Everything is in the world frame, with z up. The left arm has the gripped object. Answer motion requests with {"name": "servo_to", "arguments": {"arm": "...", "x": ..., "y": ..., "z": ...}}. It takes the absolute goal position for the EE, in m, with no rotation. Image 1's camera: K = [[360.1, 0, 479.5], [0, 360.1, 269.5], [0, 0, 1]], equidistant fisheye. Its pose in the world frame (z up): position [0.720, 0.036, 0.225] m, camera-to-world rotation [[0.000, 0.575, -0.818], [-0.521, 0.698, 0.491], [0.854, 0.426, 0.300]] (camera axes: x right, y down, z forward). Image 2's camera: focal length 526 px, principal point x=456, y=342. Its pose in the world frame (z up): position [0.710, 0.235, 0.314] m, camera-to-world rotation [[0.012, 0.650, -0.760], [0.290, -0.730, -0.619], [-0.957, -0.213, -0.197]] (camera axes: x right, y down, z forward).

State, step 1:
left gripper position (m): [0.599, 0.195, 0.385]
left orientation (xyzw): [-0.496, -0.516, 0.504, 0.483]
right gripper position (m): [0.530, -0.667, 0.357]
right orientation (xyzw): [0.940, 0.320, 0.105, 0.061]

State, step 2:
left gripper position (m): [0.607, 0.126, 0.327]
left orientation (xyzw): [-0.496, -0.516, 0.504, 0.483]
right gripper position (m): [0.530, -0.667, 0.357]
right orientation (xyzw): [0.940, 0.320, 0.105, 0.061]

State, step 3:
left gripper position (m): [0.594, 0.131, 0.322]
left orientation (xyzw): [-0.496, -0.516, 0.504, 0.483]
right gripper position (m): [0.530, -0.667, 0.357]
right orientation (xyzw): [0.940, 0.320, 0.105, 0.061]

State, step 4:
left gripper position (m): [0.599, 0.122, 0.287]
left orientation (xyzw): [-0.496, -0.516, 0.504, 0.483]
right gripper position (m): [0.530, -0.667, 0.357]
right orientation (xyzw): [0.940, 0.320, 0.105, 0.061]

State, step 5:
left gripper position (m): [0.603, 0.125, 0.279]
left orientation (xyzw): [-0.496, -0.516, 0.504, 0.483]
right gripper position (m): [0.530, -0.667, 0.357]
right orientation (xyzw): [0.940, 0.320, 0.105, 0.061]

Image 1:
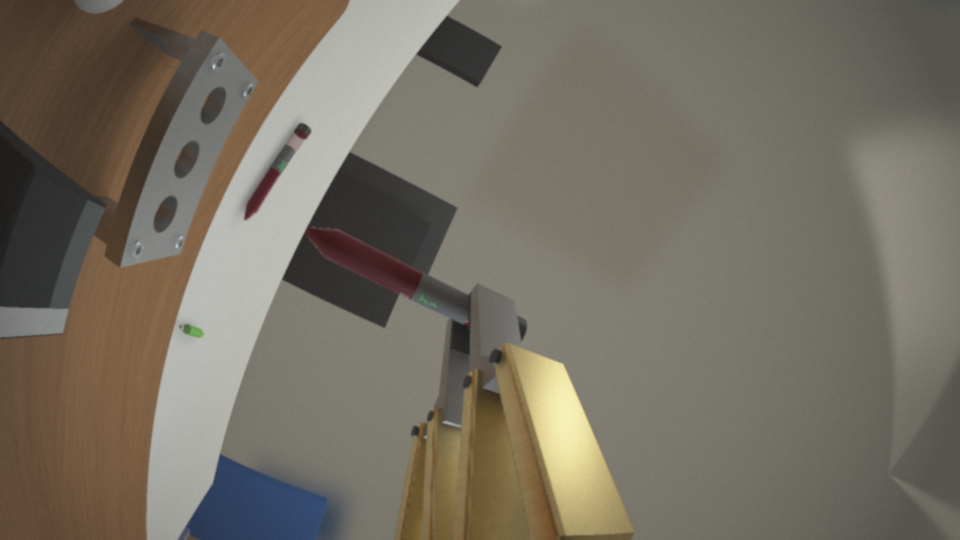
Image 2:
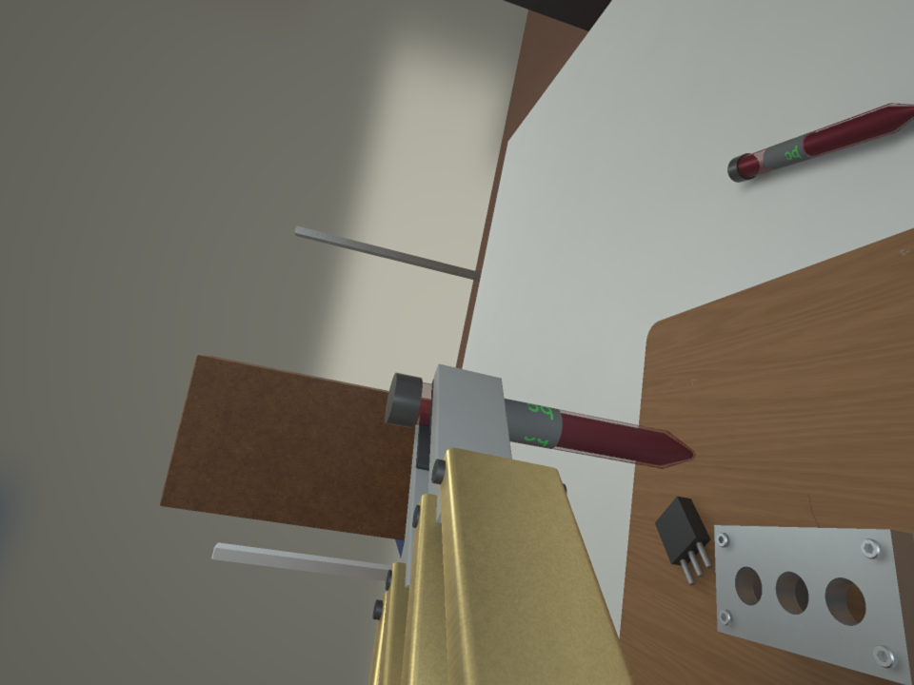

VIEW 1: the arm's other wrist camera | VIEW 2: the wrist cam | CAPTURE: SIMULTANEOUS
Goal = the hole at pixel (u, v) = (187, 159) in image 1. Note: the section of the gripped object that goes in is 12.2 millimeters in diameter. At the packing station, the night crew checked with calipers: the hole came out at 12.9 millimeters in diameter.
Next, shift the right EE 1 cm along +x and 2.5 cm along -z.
{"name": "servo_to", "arguments": {"arm": "right", "x": 0.540, "y": -0.667, "z": 0.332}}

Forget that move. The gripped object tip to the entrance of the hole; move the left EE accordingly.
{"name": "servo_to", "arguments": {"arm": "left", "x": 0.632, "y": 0.100, "z": 0.237}}

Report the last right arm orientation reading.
[0.940, 0.320, 0.105, 0.061]
